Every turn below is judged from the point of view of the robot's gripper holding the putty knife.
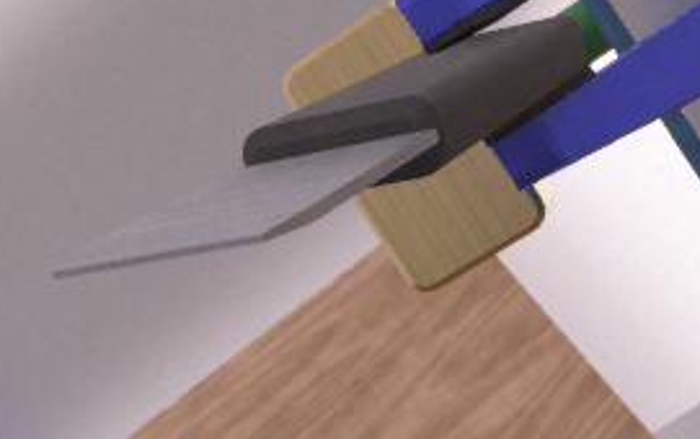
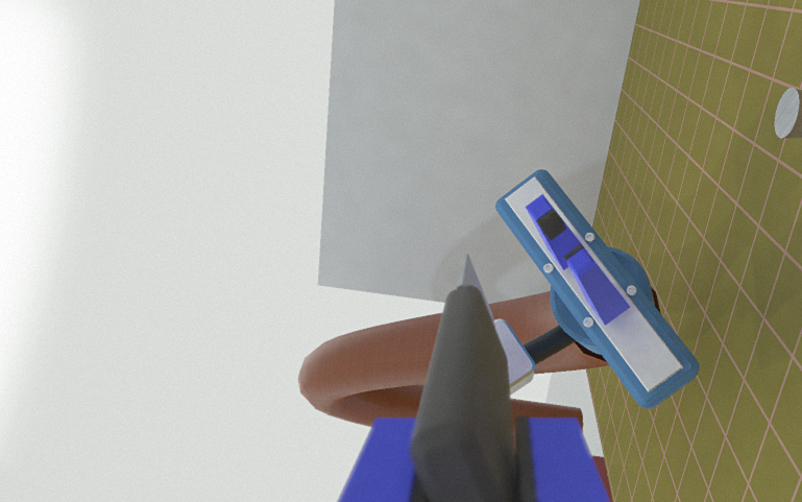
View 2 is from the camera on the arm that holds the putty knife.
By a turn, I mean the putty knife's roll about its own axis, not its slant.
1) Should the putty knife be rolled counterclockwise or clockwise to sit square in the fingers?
Clockwise
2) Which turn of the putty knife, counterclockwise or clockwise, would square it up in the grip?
Clockwise
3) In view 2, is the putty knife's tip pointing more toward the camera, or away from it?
Away
